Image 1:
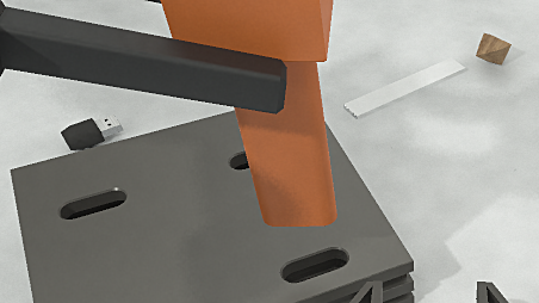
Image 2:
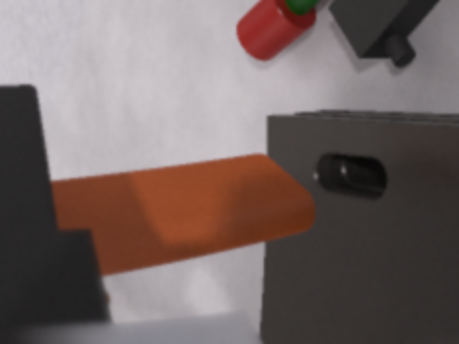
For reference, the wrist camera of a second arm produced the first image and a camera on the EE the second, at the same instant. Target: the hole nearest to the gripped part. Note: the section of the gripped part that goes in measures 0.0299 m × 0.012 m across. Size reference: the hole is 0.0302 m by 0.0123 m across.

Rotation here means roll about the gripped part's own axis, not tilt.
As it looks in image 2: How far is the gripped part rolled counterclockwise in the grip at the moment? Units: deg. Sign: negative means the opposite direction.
-5.7
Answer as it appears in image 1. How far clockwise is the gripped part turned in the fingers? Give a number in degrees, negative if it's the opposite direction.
5.7
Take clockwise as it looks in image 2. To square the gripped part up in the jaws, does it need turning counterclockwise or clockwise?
Counterclockwise
